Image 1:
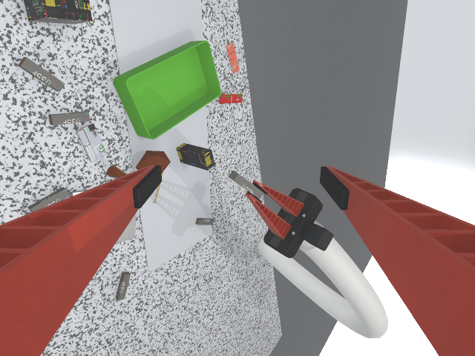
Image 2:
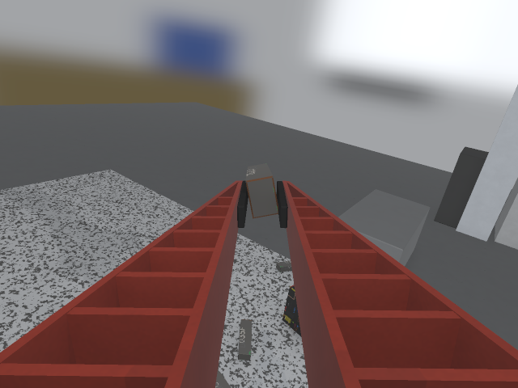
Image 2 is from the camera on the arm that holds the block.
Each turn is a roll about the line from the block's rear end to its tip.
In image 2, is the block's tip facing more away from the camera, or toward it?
Away

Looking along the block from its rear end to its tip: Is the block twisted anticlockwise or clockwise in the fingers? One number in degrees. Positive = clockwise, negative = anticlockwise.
-11
